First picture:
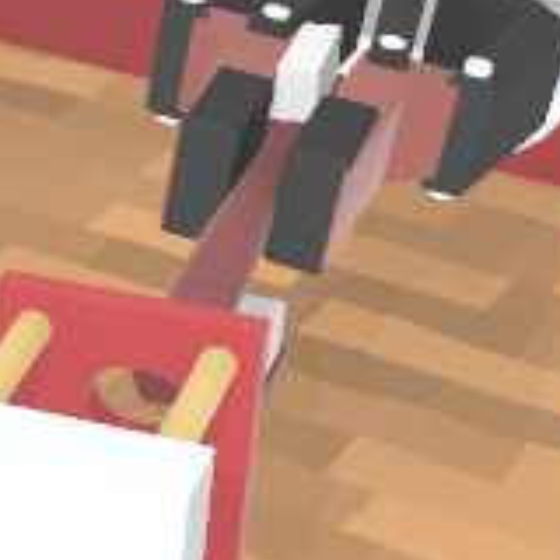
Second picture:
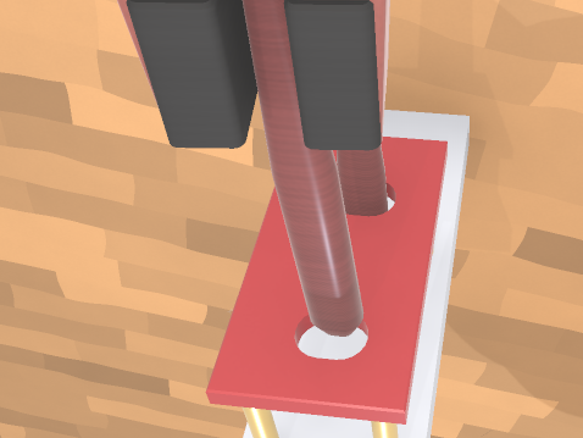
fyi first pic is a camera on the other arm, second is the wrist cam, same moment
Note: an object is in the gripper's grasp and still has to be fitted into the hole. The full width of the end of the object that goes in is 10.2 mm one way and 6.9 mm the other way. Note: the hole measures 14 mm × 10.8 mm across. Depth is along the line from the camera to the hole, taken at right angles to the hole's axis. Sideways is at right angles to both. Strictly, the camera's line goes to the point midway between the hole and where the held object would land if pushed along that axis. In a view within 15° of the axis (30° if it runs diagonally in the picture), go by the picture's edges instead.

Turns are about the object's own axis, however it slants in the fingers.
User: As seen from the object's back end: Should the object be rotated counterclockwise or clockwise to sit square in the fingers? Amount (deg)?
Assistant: 9° counterclockwise
